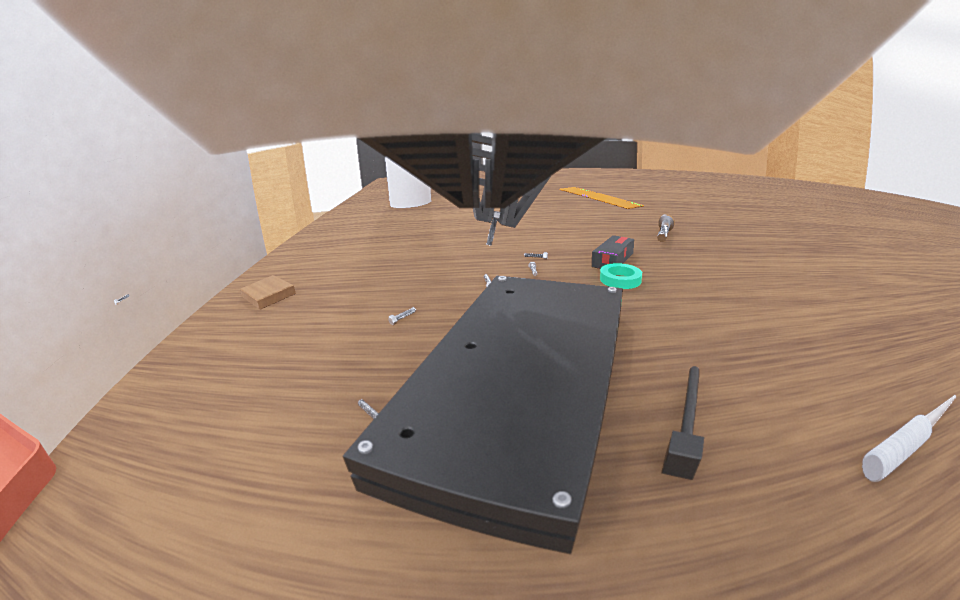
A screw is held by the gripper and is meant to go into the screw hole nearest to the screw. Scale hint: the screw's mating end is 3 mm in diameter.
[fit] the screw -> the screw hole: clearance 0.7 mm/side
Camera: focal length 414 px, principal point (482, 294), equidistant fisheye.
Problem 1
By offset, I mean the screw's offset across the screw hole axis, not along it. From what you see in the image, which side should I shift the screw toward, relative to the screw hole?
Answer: The right
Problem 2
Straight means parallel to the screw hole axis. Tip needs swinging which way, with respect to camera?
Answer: Away from the camera.
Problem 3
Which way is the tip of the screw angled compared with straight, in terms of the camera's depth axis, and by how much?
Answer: Toward the camera, 9°
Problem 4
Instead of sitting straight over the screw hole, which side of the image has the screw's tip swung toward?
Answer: Left
